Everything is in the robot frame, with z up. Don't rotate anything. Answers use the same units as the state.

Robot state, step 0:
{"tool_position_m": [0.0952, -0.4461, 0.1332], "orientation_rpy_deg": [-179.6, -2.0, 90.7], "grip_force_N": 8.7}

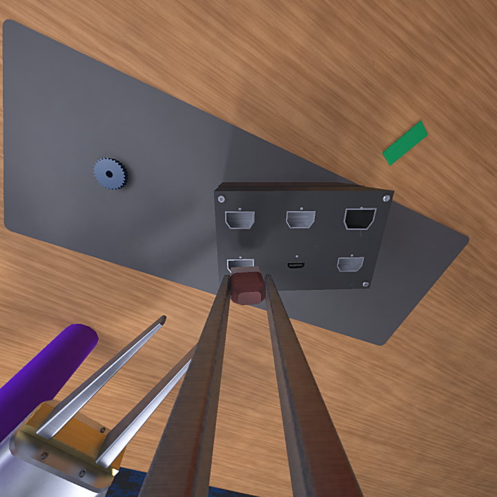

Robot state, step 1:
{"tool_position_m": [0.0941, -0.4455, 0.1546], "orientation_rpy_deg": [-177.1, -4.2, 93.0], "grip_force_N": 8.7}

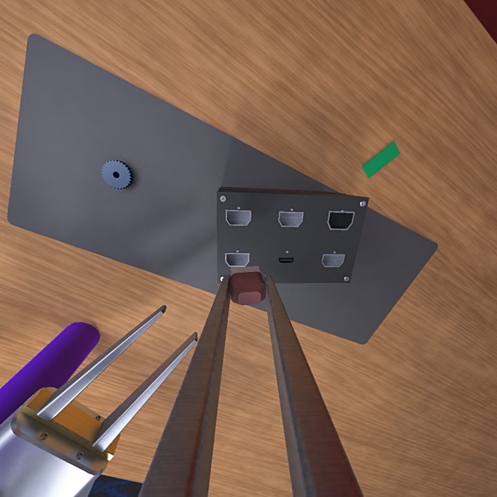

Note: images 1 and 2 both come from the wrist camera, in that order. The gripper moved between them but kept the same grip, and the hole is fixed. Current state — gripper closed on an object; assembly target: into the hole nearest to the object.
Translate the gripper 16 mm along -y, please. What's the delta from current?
[0.0000, -0.0160, 0.0000]
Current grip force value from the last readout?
8.7 N
